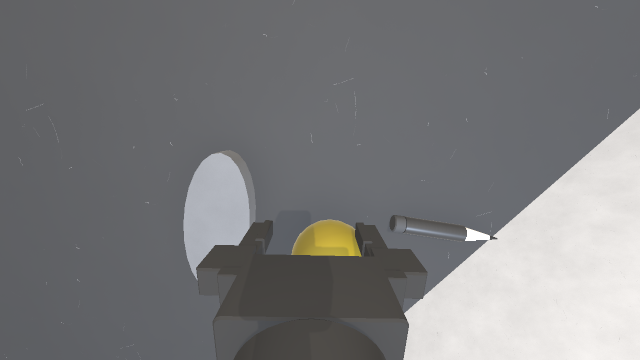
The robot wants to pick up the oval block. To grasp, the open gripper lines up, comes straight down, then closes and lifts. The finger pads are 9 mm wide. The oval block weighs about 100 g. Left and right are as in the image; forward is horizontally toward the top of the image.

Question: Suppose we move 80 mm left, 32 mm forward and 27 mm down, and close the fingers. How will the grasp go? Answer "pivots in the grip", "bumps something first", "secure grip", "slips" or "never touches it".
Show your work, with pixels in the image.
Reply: Open fingertips: (180, 178) and (255, 180)
Their height above the table: 15 mm
Way in: clear.
The fingers overlap it by 4 mm from their tips.
Width at the pads: 45 mm
Once gripped, the pads press on it about 20° from head-on.
Weight: about 100 g
Center of mass: (221, 223), 43 mm horizontally from the middle of where it's gripped
The pads can hold that.
Answer: secure grip

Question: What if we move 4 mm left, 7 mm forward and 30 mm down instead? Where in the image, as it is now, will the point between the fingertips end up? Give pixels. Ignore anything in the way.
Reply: (309, 205)

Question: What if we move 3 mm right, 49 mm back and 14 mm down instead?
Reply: (318, 271)

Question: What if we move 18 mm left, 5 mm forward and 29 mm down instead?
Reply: (294, 207)

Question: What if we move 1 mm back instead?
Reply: (314, 229)

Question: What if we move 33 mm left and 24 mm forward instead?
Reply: (268, 198)

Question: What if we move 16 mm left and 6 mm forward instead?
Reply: (293, 221)

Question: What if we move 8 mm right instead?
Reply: (325, 228)

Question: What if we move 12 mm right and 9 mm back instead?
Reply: (330, 239)
